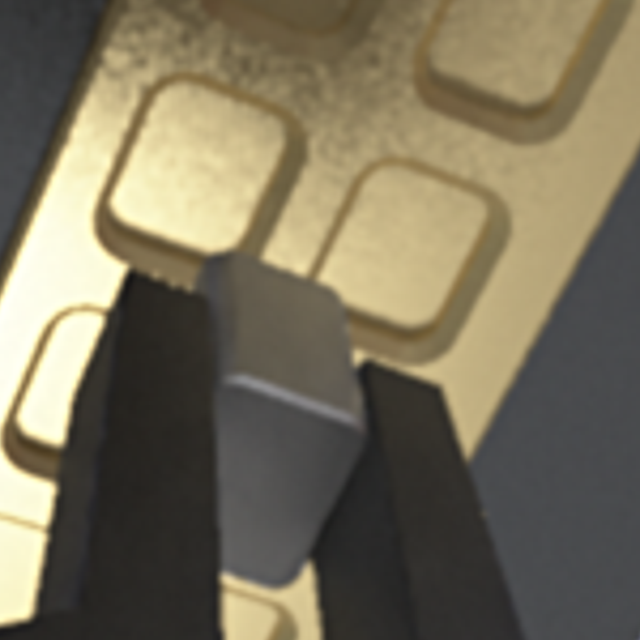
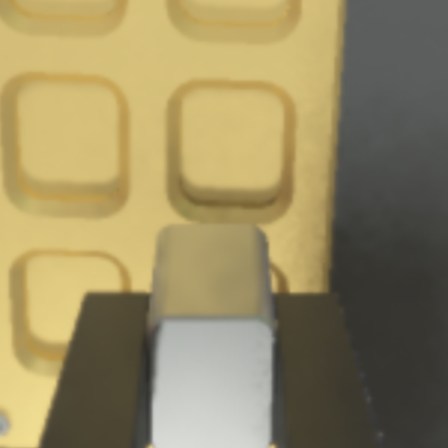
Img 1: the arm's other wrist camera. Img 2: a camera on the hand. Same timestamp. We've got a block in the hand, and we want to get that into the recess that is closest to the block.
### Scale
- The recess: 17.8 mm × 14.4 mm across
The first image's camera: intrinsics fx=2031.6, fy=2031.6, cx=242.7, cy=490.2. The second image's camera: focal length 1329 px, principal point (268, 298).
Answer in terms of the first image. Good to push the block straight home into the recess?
Not yet. Swing the block's rear end 4 deg right, pivoting on its tip. Move the block 0.08 cm left and 0.10 cm away from the camera. Then guide it straight in.
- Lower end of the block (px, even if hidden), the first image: (244, 347)
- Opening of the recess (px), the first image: (199, 185)
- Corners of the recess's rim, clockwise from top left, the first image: (167, 79), (301, 132), (229, 285), (99, 237)
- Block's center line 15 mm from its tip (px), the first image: (251, 431)
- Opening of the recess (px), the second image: (230, 154)
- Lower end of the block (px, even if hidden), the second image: (211, 287)
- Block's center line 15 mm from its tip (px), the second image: (211, 347)
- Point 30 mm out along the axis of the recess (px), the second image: (218, 241)
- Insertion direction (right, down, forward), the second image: [0.02, -0.45, 0.90]
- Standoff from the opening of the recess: 4.00 cm
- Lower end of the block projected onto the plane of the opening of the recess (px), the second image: (229, 162)
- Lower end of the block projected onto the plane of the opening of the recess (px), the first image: (205, 175)

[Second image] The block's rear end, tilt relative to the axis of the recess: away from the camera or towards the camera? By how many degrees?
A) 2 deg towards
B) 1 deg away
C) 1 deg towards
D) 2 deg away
A

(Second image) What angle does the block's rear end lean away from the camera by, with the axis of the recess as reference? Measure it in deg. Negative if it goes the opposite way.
-2
